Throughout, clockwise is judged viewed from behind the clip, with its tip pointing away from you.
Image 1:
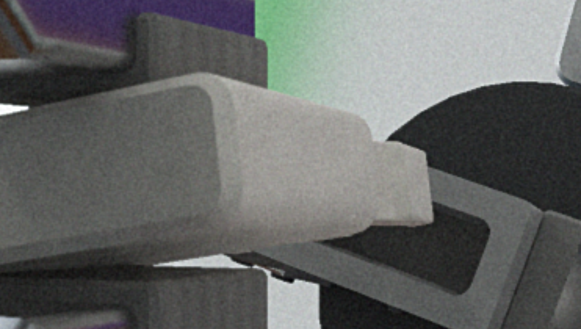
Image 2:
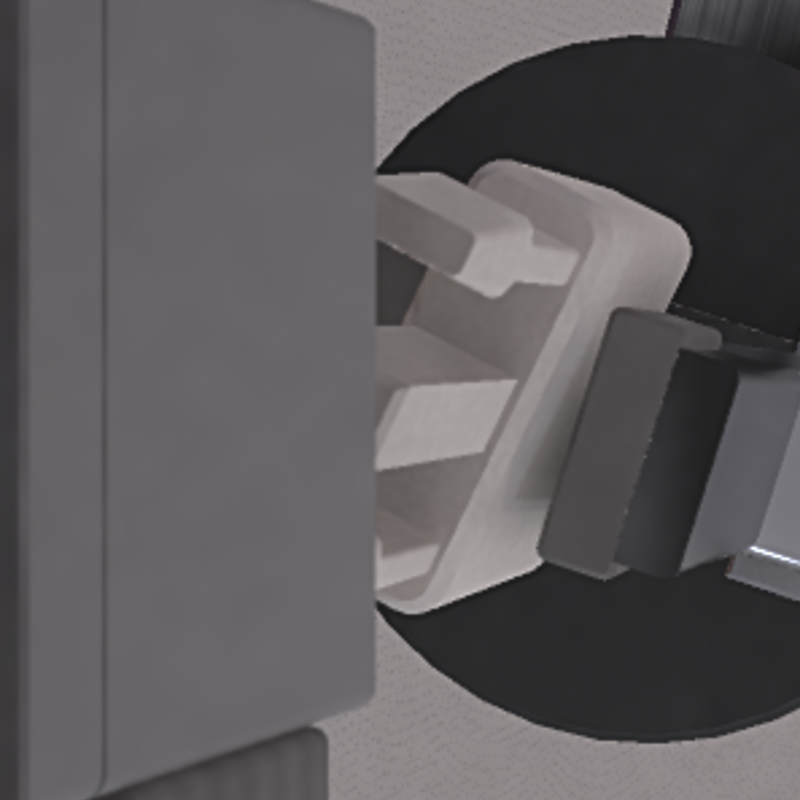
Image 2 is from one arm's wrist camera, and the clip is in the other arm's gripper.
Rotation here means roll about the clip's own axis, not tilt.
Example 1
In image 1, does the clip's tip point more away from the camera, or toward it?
Away
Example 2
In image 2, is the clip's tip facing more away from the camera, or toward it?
Toward
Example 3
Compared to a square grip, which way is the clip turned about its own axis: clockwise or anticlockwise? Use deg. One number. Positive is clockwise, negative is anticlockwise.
-9
